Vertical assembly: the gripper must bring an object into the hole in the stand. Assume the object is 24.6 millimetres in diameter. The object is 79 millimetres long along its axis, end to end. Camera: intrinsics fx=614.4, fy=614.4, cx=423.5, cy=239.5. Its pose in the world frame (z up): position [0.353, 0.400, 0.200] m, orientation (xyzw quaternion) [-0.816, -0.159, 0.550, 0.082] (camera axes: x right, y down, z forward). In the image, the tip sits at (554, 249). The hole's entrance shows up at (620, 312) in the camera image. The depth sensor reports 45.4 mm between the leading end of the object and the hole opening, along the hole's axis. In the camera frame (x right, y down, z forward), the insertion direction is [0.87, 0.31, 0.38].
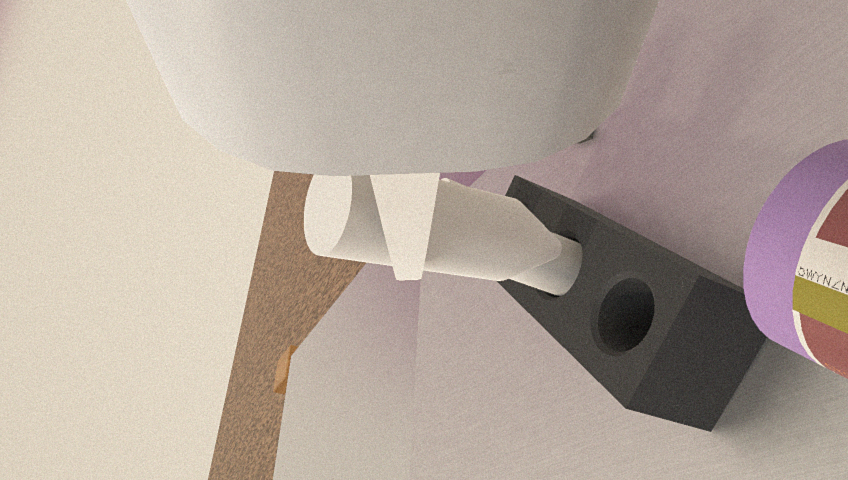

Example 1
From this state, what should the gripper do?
Swing the object's back end 7.4 degrees toward the top of the picture and 13.0 degrees to the far side, pivoting on its tip. Shift the object 12.3 mm toward the bottom of the picture and 13.9 mm to the far side. Then slide it straight in.

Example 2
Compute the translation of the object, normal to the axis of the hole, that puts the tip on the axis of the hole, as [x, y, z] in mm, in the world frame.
[-13.7, -12.6, 0.0]

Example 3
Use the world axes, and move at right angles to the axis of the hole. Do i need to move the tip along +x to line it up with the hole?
no

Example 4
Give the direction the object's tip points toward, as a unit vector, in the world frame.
[-0.22, 0.13, -0.97]

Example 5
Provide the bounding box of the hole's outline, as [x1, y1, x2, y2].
[594, 276, 650, 350]

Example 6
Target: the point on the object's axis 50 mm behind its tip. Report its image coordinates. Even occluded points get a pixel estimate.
(424, 223)

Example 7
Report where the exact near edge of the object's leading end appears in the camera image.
(561, 251)

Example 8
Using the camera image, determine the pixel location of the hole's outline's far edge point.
(597, 303)

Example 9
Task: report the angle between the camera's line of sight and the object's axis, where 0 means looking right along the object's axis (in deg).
43.2 degrees

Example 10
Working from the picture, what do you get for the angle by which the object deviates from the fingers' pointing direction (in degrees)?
56.2 degrees

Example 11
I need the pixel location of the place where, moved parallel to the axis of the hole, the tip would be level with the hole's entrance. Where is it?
(660, 289)

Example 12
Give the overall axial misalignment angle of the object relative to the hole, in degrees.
14.9 degrees
